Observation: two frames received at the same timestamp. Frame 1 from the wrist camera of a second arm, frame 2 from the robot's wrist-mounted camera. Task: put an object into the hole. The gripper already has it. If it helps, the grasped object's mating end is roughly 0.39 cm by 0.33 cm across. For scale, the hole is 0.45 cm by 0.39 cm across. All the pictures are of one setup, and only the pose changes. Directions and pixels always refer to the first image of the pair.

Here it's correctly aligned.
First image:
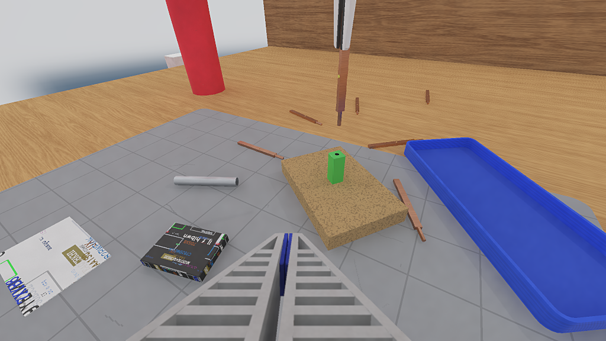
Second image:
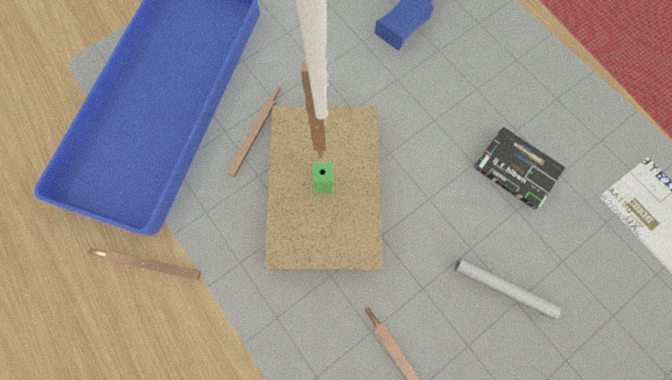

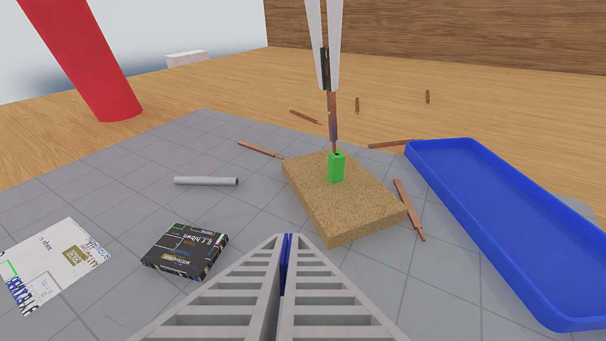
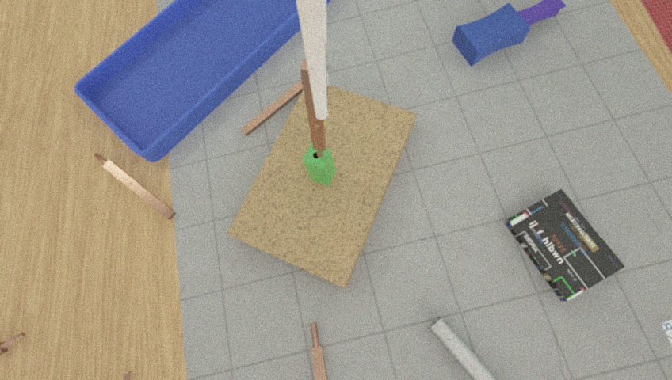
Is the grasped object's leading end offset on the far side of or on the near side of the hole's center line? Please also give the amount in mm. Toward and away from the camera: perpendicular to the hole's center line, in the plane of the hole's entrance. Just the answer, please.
near side, 1.5 mm
